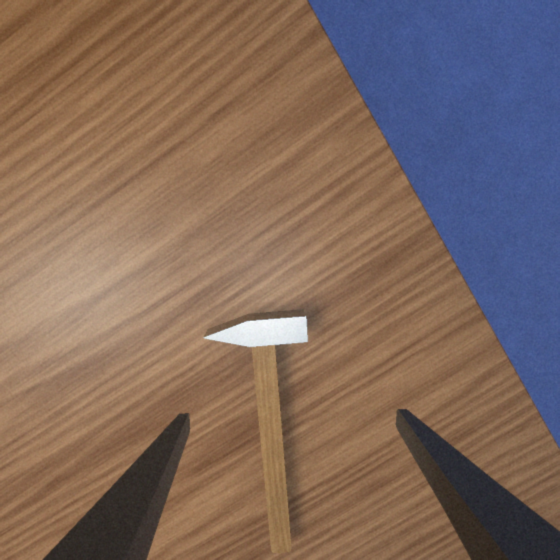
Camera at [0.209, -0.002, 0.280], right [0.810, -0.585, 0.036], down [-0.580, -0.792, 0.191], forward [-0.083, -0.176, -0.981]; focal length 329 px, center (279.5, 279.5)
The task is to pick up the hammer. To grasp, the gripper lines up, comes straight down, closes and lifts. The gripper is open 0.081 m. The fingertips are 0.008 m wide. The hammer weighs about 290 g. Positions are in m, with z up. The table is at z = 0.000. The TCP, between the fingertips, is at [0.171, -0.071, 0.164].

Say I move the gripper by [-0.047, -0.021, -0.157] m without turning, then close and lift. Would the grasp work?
Yes

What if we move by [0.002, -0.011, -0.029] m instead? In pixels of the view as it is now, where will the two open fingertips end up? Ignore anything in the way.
[222, 398] and [389, 395]

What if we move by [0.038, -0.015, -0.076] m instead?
[282, 329] and [412, 328]

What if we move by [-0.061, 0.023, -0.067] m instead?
[109, 381] and [247, 379]

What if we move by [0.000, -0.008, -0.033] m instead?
[216, 392] and [379, 389]
